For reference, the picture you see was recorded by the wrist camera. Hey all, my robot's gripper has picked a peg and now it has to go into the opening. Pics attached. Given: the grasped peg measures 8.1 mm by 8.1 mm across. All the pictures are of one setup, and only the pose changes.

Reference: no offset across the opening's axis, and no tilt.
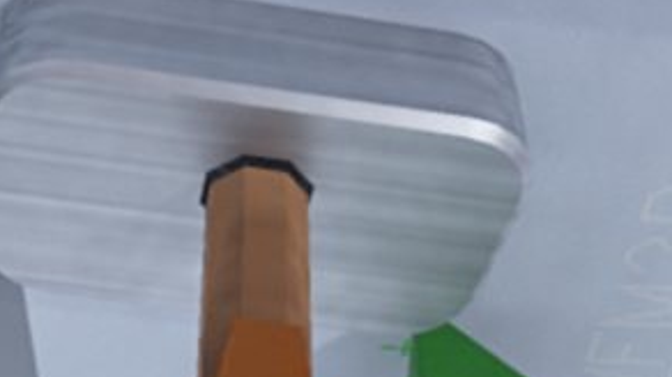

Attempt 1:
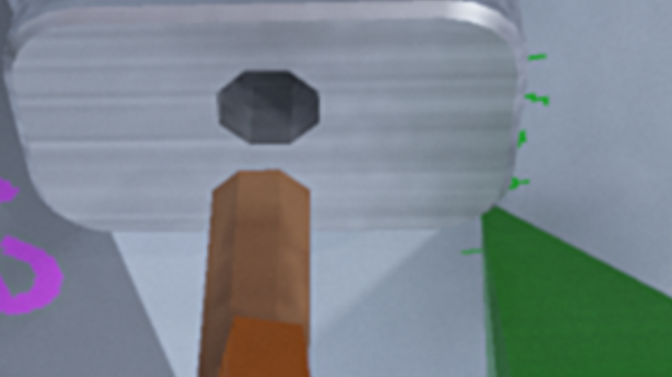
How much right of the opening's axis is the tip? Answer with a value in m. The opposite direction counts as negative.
-0.0002
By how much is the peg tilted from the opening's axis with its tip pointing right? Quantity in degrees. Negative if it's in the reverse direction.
0
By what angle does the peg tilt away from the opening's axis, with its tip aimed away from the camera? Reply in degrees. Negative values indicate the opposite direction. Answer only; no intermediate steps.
1
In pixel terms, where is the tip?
(262, 201)
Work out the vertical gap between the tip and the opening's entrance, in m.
0.0113 m

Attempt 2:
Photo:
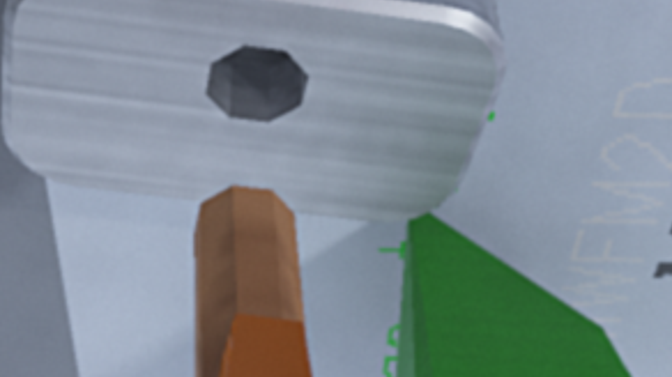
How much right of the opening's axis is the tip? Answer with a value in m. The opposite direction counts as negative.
-0.0009
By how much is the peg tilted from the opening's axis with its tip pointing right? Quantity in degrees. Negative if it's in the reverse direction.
-3
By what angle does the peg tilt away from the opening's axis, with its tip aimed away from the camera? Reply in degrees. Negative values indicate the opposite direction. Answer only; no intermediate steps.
6
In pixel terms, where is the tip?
(244, 221)
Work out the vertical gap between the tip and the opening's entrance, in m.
0.0161 m

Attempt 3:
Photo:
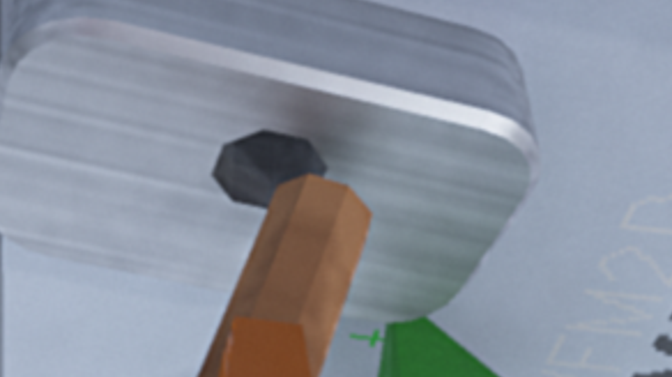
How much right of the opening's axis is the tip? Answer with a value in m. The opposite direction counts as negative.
0.0045
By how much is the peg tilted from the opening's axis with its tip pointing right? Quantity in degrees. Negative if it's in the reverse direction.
17
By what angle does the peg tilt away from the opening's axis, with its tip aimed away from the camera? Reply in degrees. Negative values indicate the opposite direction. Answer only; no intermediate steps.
1
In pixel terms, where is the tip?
(323, 210)
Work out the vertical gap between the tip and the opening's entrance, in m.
0.0035 m

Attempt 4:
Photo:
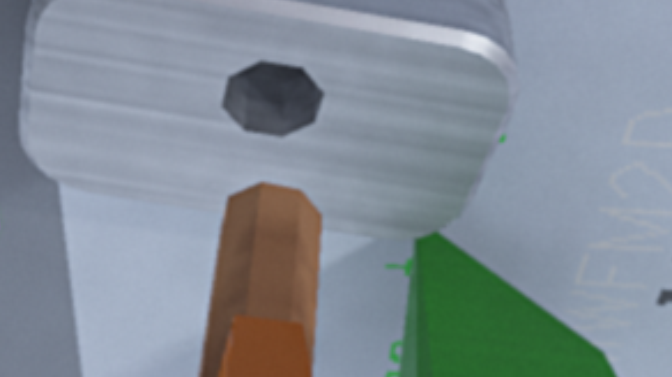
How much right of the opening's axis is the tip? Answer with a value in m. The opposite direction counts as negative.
0.0004
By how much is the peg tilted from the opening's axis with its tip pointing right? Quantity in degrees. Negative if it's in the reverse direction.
2
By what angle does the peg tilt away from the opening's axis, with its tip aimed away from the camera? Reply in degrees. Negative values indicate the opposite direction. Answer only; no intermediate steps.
4
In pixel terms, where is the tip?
(271, 217)
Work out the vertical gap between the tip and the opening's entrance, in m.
0.0163 m

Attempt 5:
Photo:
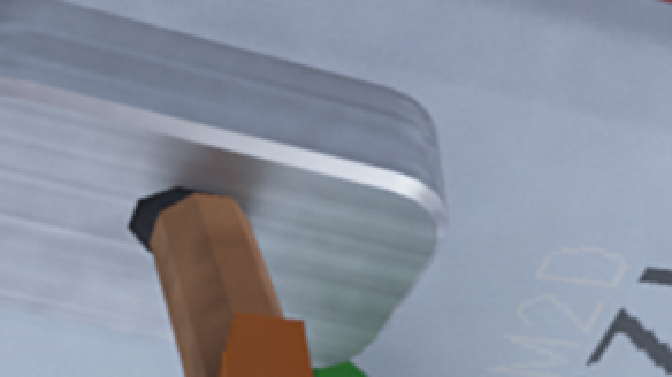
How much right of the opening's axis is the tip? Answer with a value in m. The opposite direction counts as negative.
0.0014
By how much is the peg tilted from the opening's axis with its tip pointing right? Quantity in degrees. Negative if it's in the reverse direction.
-14
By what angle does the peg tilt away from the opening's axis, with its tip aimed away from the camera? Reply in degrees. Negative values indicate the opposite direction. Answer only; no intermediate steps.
9
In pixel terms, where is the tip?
(199, 230)
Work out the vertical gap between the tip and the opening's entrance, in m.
0.0012 m

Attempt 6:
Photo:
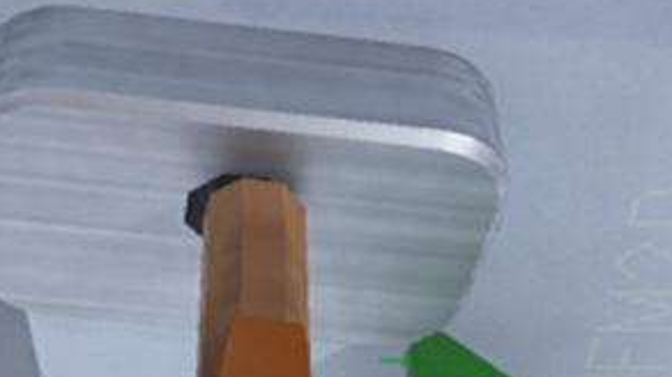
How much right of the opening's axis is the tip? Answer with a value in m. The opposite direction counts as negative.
0.0013
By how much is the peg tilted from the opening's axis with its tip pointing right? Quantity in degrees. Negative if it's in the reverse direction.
0
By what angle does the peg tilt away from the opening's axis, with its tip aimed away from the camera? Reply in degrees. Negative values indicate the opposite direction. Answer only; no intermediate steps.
3
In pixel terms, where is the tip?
(254, 213)
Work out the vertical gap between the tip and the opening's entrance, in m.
0.0012 m

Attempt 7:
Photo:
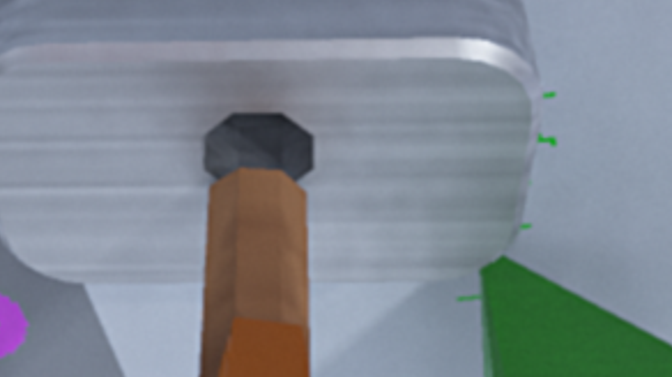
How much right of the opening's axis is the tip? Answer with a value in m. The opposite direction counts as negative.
-0.0001
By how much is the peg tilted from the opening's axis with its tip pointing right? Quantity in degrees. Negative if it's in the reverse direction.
0
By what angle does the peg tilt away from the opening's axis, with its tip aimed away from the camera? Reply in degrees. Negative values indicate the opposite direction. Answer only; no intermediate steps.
0
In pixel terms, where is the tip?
(256, 200)
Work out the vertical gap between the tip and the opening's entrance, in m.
0.0014 m
